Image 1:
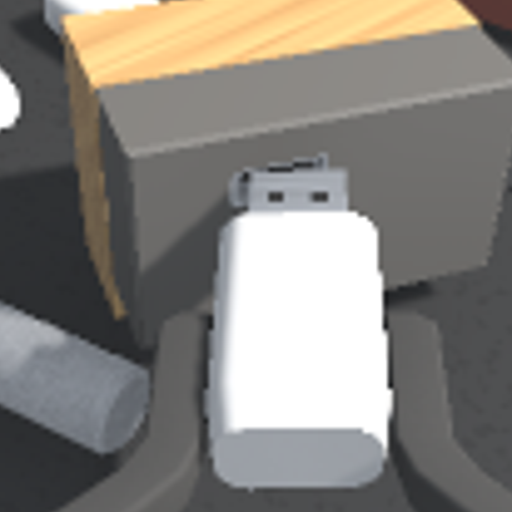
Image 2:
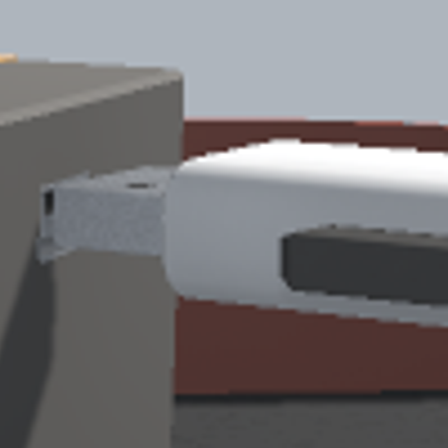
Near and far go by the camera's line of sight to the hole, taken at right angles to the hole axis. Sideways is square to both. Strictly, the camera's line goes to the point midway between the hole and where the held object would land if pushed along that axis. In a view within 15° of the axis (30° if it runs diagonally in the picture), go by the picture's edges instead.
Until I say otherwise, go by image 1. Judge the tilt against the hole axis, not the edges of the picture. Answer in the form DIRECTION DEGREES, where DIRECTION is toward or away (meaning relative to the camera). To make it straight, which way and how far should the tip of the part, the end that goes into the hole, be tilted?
toward 11

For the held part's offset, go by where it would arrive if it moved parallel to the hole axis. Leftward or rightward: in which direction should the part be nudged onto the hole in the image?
Leftward

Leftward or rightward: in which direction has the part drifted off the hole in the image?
Rightward

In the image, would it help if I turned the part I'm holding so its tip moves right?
No
